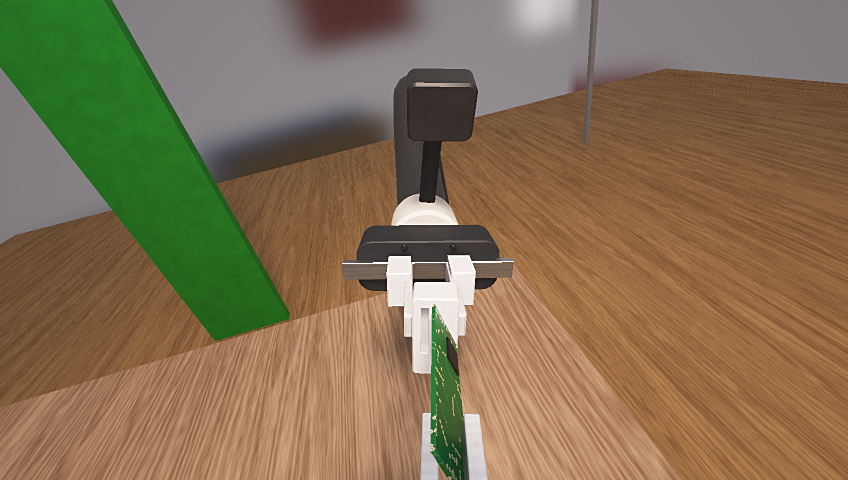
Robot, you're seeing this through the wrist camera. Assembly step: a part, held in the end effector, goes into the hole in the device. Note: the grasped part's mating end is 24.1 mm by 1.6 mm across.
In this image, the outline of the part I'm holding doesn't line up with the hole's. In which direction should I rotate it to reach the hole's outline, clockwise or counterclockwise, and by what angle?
Clockwise, 25°.

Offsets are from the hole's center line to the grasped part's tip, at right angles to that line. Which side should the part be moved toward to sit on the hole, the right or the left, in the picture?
left

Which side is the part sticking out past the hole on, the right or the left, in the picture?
right

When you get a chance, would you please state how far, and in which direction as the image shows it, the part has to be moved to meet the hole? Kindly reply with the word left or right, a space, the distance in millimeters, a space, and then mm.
left 9.3 mm

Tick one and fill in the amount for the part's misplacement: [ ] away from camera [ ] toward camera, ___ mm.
Toward camera, 9.4 mm

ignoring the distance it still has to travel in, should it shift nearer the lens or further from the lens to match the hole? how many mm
further from the lens, 9.4 mm

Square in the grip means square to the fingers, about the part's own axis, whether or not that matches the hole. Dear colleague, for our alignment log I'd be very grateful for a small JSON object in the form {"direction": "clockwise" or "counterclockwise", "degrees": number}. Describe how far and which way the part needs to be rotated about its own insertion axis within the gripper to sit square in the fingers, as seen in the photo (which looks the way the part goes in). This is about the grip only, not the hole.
{"direction": "clockwise", "degrees": 25}
